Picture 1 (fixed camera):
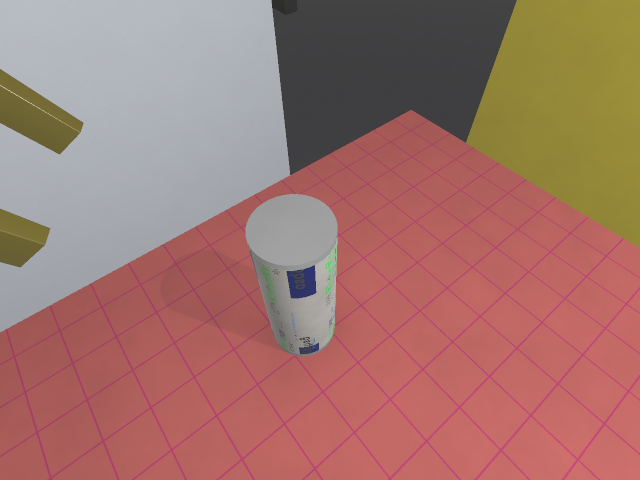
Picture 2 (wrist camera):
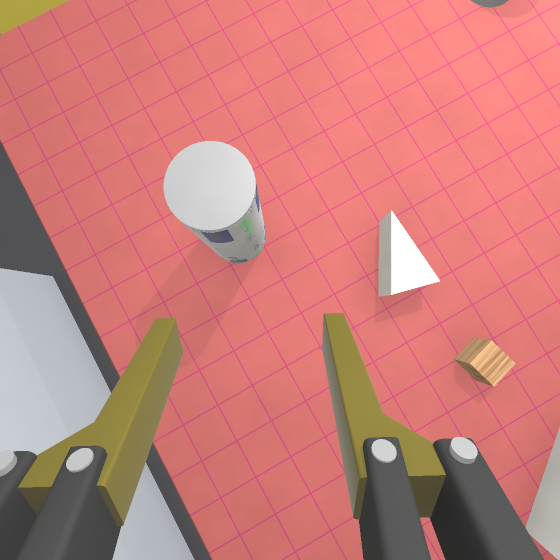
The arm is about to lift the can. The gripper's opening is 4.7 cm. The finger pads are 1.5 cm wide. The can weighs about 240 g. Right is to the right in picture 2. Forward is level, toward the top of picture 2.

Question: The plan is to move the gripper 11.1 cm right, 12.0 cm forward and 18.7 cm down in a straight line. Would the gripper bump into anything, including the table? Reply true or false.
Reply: false
